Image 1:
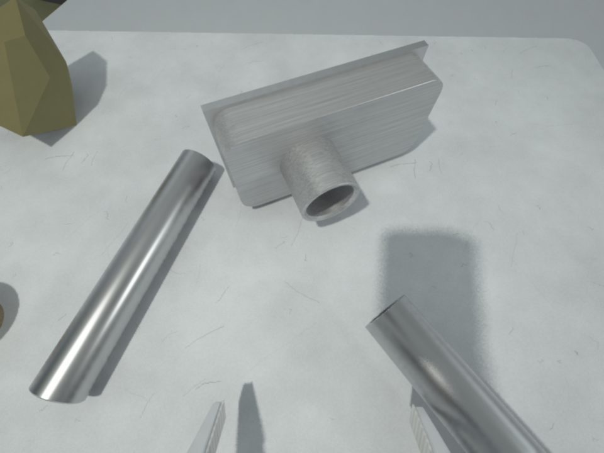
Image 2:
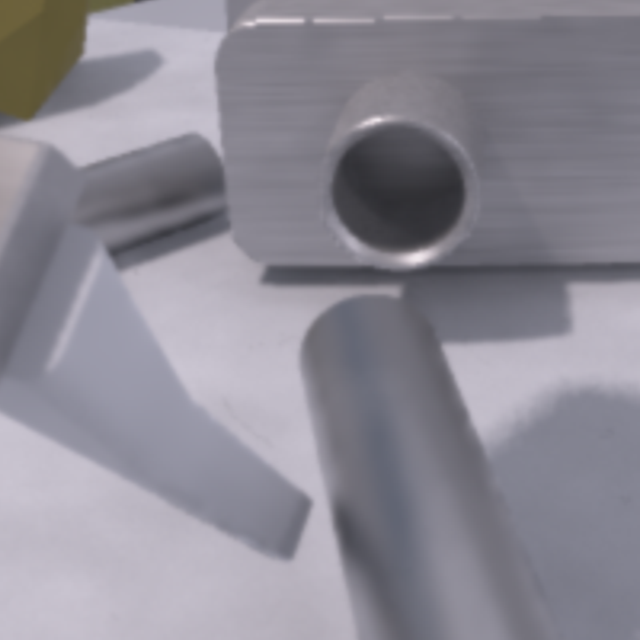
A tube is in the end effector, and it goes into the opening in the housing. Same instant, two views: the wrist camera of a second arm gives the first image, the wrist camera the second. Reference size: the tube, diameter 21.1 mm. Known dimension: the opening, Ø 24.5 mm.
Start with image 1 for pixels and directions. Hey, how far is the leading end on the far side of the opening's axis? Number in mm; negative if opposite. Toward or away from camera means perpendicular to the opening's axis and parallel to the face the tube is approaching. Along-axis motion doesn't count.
4.9

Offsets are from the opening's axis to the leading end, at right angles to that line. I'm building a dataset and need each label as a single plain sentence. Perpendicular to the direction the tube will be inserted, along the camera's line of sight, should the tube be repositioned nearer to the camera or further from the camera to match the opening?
It should be repositioned nearer to the camera.

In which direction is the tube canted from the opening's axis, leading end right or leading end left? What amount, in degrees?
left, 13 degrees

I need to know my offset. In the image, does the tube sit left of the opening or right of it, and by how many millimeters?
Left of it, 1.4 mm

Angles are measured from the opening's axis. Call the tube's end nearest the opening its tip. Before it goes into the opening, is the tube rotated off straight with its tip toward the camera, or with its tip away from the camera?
It's rotated with its tip toward the camera.

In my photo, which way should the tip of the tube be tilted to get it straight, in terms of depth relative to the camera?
Away from the camera
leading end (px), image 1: [384, 310]
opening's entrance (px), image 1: [331, 203]
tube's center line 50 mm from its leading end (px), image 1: [483, 427]
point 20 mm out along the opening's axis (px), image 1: [351, 240]
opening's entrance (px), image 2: [397, 196]
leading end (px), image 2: [369, 357]
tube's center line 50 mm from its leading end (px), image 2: [431, 554]
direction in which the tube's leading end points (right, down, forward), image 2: [-0.23, -0.30, 0.93]
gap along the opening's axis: 51.9 mm
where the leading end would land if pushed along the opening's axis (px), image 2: [399, 222]
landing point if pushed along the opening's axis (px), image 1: [330, 209]
